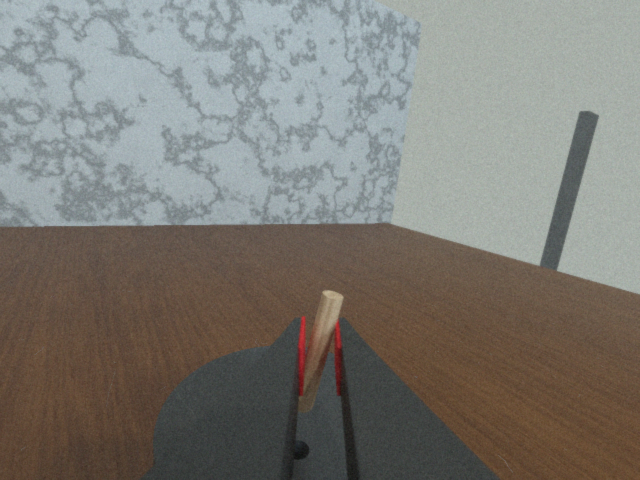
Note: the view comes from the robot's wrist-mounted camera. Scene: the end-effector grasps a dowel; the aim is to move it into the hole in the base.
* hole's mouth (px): (297, 449)
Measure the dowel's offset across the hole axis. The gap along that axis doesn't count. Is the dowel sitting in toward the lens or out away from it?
out
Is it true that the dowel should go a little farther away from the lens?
No
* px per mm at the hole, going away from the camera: 2.4
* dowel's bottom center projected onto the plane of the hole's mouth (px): (298, 434)
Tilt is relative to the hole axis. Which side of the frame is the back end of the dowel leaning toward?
Right
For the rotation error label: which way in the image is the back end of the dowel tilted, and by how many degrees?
Right, 8°
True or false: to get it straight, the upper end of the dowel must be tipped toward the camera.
True
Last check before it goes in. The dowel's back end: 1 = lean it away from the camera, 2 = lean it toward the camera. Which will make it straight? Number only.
2
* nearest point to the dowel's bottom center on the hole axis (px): (300, 424)
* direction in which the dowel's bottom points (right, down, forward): [-0.24, 0.95, 0.19]
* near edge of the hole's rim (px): (296, 459)
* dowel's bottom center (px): (301, 410)
